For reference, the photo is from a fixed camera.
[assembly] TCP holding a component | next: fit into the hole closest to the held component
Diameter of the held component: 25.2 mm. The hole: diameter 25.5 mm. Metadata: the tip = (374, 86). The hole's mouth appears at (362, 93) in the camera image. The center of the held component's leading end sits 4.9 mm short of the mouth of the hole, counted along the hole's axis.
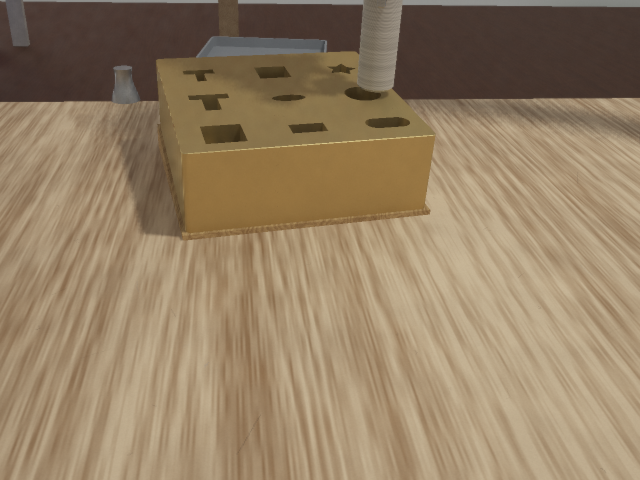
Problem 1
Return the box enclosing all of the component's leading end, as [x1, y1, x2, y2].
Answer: [359, 81, 390, 92]
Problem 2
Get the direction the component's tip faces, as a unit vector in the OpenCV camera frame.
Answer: [-0.05, 0.84, 0.54]
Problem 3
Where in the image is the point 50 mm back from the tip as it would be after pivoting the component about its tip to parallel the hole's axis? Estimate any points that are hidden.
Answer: (382, 13)
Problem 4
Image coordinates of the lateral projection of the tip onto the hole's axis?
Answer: (363, 86)
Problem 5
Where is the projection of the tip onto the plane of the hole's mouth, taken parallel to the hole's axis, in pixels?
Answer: (374, 93)
